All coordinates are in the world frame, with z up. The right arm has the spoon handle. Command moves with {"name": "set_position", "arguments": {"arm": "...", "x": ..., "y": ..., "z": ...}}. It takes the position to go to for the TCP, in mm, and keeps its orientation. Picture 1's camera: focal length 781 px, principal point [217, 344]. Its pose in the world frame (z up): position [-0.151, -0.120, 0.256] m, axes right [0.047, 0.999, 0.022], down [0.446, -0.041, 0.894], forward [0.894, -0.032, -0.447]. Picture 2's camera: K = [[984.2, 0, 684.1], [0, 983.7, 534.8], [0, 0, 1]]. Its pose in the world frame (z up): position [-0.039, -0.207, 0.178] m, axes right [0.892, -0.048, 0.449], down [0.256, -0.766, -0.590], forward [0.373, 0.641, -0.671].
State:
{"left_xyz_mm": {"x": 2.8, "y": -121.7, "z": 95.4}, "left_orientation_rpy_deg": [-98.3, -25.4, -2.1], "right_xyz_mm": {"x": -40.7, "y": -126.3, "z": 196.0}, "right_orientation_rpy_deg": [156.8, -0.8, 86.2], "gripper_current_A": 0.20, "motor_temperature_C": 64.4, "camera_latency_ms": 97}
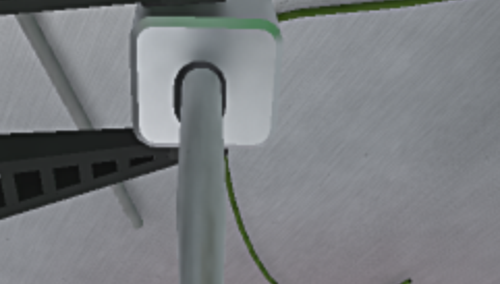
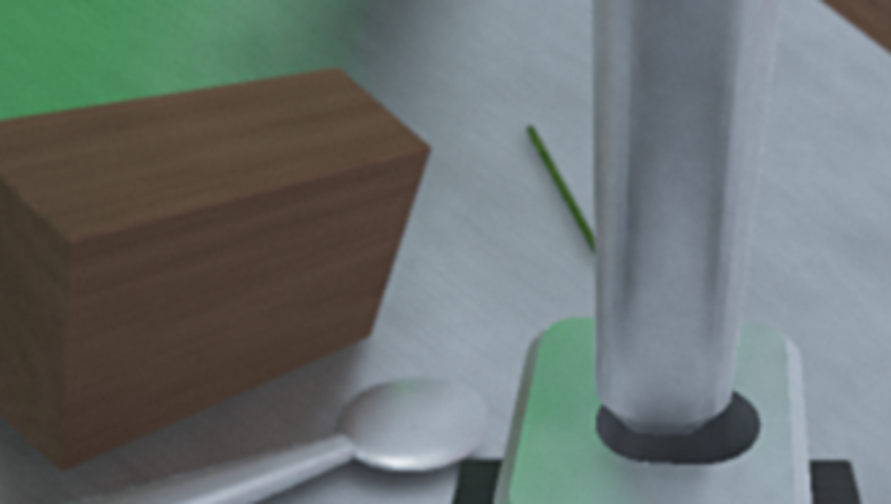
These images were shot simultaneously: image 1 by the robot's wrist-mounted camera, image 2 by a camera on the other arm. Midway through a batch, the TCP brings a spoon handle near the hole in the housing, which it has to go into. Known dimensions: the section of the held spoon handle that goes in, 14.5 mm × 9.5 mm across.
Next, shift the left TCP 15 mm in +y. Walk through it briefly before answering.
Now at {"x": 2.8, "y": -121.7, "z": 95.4}
Move by {"x": 0.0, "y": 15.0, "z": 0.0}
x: 2.8 + 0.0 = 2.8
y: -121.7 + 15.0 = -106.7
z: 95.4 + 0.0 = 95.4
Answer: {"name": "set_position", "arguments": {"arm": "left", "x": 2.8, "y": -106.7, "z": 95.4}}
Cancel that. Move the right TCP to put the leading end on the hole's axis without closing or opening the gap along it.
{"name": "set_position", "arguments": {"arm": "right", "x": -39.1, "y": -126.8, "z": 196.8}}
